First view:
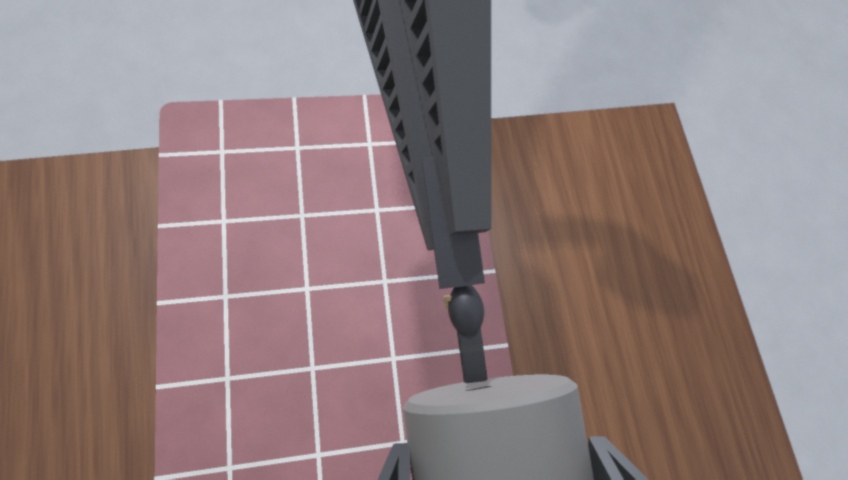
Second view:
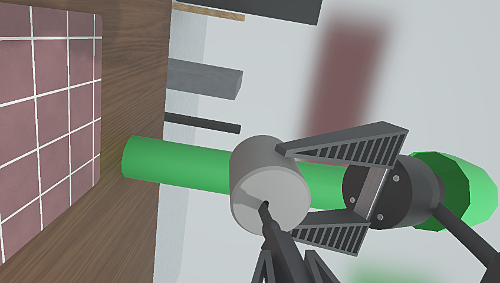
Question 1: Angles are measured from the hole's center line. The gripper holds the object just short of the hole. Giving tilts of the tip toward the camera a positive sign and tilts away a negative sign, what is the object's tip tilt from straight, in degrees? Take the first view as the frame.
-8°

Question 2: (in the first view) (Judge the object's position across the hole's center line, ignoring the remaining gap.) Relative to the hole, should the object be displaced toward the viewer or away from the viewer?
Toward the viewer

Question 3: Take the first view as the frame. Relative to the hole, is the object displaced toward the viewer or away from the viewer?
Away from the viewer

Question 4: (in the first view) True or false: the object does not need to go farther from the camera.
True
